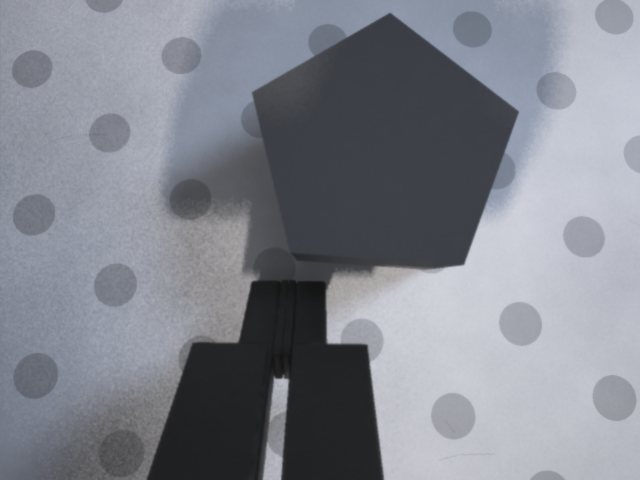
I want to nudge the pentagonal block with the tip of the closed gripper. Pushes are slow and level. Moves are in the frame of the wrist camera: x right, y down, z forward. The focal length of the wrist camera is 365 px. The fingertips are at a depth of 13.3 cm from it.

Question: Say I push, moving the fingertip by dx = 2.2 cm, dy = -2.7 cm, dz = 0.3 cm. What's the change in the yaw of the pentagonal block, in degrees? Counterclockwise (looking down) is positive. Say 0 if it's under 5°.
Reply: 0
